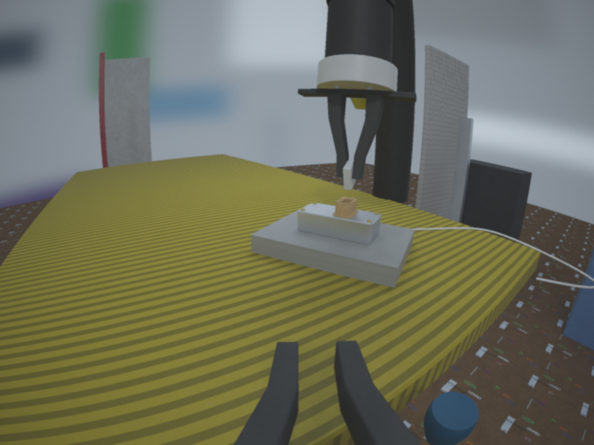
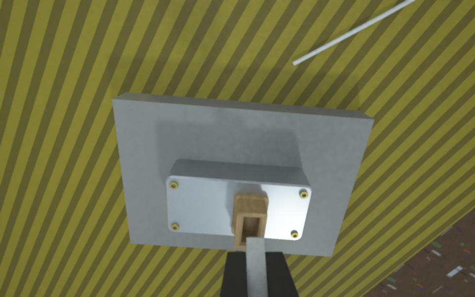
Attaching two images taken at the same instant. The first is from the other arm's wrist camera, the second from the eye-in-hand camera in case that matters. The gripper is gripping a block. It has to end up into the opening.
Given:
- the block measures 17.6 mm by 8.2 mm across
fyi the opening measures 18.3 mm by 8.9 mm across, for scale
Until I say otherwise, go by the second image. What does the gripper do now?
Swing the block's tail end 20° to the near side, pivoting on its leading end. Twist it 4° clockwise, as seen from its tail end. Shift the block 2 mm left and 6 mm to the far side. Then push it straight in.
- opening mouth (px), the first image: [346, 200]
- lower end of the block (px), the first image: [350, 185]
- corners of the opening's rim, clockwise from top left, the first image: [339, 201], [345, 197], [353, 199], [347, 202]
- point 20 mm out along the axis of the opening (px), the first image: [347, 181]
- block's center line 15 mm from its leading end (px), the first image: [349, 173]
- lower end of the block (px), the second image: [254, 244]
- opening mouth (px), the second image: [250, 231]
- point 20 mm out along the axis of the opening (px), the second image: [251, 261]
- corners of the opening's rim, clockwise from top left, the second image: [243, 218], [260, 219], [256, 244], [240, 243]
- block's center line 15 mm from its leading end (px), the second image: [255, 277]
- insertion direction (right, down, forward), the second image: [0.01, -0.40, 0.92]
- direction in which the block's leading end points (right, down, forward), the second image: [0.02, -0.70, 0.72]
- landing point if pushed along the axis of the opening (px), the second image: [252, 223]
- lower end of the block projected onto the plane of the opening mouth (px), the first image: [349, 199]
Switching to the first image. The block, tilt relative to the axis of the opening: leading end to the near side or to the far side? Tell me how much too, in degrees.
20° to the far side
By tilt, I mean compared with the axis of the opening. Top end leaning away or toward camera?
toward
